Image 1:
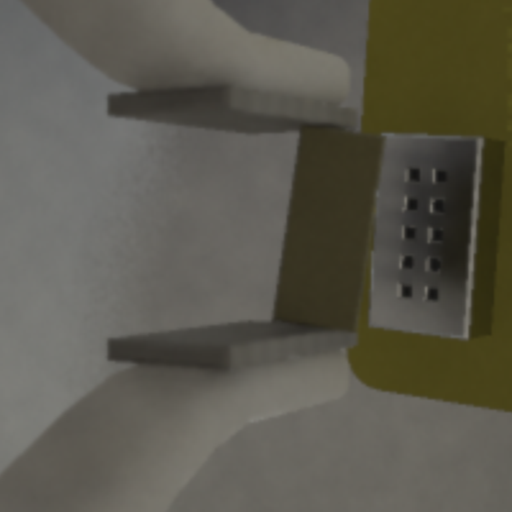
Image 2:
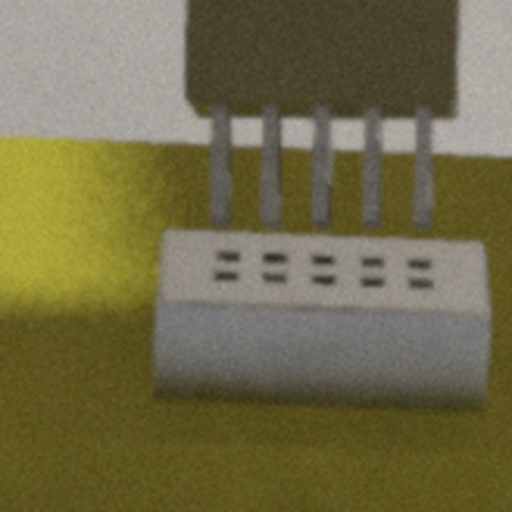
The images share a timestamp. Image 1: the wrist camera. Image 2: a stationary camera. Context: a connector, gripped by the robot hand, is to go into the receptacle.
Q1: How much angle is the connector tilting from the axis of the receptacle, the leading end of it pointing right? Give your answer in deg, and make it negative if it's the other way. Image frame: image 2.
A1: 1.8
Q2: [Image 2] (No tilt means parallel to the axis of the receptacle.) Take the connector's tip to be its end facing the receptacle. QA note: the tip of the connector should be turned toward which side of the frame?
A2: Left
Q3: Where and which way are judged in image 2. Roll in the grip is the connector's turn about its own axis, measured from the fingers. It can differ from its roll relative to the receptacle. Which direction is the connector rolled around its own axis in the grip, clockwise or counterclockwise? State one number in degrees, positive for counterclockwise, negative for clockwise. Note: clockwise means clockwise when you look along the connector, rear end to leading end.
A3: -8.5
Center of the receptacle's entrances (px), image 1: (422, 234)
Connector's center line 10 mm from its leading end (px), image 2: (323, 78)
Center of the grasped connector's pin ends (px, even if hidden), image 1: (329, 224)
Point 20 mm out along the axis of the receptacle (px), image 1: (341, 235)
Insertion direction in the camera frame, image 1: [0.50, 0.00, 0.86]
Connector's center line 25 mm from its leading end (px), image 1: (328, 227)
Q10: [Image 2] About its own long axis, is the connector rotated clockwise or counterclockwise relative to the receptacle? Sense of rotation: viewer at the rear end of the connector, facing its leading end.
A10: Clockwise
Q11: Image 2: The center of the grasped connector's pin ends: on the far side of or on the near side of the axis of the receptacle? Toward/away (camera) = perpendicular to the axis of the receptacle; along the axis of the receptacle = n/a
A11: Near side
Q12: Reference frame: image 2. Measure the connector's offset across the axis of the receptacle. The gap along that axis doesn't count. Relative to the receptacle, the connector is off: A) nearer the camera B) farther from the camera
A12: A
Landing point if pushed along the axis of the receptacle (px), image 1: (357, 224)
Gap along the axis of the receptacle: 7.2 mm
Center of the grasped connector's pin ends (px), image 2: (321, 224)
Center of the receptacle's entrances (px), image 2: (323, 270)
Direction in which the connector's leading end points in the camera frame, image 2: [-0.01, 1.00, 0.04]
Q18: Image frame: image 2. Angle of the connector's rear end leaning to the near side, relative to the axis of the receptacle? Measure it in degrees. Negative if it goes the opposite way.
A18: -29.2
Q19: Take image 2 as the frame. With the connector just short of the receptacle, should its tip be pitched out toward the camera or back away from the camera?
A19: Back away from the camera
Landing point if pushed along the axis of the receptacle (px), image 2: (317, 319)
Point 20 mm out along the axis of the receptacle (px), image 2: (336, 2)
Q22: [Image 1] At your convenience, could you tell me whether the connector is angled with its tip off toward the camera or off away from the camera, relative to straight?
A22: Away
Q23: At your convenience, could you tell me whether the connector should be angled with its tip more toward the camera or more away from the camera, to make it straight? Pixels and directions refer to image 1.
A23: Toward
